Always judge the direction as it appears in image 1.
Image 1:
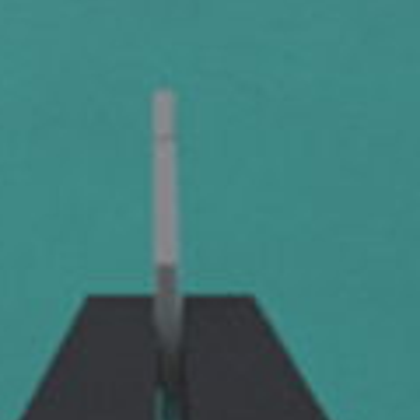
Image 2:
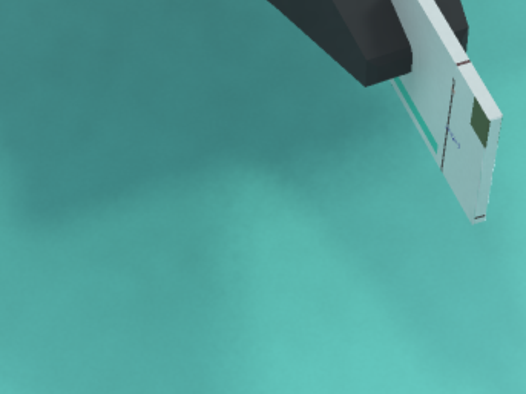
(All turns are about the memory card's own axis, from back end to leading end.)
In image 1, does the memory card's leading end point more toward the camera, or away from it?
away
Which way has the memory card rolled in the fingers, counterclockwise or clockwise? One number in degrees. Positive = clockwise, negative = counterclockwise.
-2
